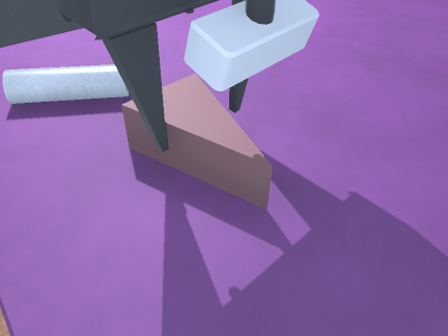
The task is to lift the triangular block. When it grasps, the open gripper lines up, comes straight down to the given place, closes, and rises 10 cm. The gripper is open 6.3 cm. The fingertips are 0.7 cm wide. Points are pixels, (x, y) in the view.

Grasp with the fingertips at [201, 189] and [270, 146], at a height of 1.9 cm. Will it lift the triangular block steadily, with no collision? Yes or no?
Yes
